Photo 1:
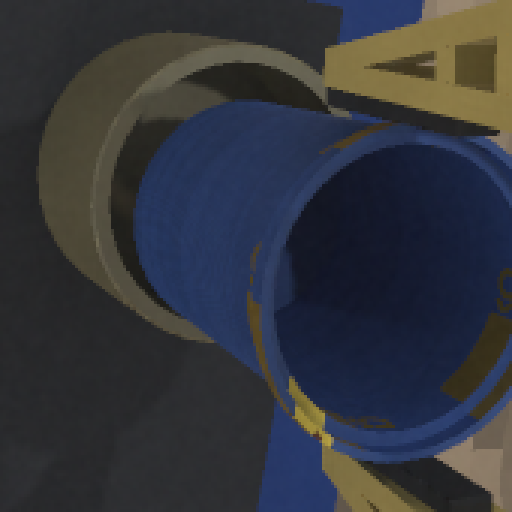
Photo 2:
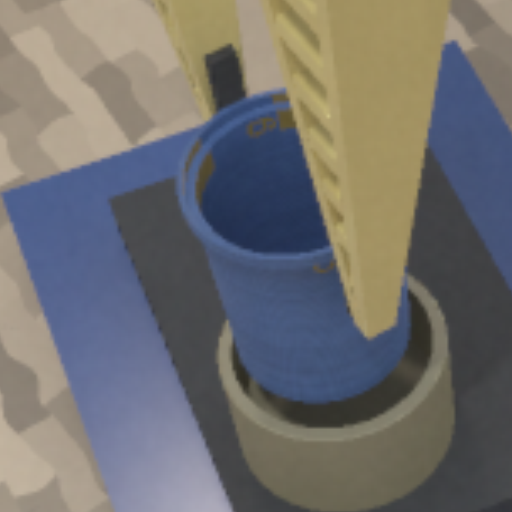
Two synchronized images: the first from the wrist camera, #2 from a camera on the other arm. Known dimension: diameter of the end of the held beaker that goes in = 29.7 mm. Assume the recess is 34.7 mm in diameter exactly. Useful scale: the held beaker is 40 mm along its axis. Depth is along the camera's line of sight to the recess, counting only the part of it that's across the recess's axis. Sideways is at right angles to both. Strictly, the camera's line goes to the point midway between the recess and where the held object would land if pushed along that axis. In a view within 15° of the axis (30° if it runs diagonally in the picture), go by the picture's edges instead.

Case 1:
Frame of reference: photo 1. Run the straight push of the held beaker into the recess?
No. Move the held beaker 2.1 mm up in the image. Then slide it straight in.
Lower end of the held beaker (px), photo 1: [240, 214]
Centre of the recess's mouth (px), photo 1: [235, 195]
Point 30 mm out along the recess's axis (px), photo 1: [355, 245]
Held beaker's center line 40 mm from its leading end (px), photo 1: [415, 293]
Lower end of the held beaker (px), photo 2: [323, 330]
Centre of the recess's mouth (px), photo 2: [331, 344]
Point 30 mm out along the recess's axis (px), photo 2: [309, 229]
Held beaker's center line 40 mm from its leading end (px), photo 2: [291, 170]
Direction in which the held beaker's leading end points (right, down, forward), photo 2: [0.05, 0.54, 0.84]
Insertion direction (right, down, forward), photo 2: [0.05, 0.54, 0.84]
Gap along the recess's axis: 1.3 mm
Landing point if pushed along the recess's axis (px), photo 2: [324, 335]
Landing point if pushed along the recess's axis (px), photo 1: [236, 212]

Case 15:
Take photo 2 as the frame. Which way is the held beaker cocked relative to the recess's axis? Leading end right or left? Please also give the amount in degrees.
Right, 0.1 degrees
